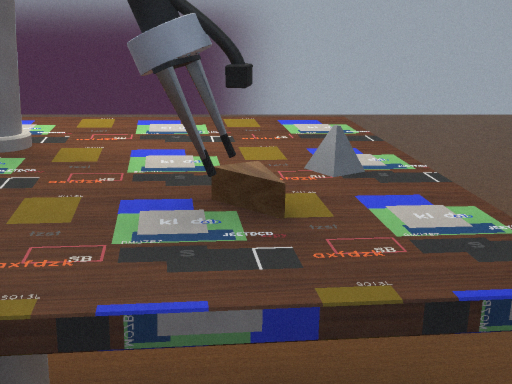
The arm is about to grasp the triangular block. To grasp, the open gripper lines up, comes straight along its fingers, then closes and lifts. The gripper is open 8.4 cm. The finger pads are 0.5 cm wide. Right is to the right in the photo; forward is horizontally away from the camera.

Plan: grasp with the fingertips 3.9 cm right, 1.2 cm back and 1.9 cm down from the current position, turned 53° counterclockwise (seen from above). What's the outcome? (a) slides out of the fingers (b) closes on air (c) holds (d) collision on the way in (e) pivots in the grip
d
